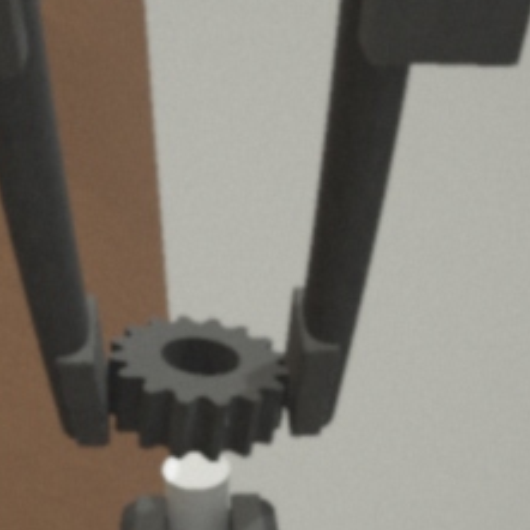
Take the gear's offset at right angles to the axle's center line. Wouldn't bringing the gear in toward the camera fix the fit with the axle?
Yes
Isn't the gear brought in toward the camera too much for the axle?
No
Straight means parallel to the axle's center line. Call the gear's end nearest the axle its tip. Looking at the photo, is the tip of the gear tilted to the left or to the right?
To the left.
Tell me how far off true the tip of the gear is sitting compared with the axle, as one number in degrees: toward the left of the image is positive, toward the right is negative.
8°
